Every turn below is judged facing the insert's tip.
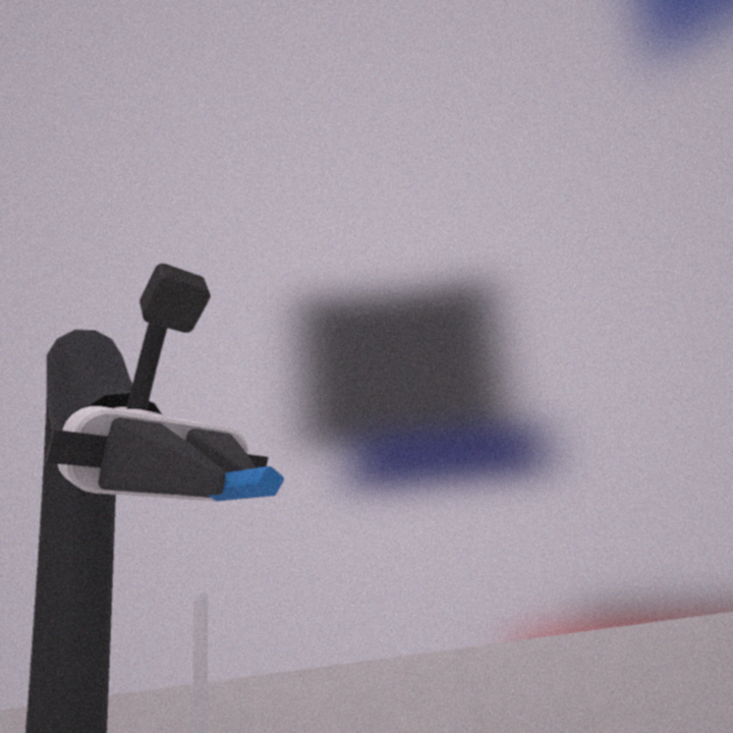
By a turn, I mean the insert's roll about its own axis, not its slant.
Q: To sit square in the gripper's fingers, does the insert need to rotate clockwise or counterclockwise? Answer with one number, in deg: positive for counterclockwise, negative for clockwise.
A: 30
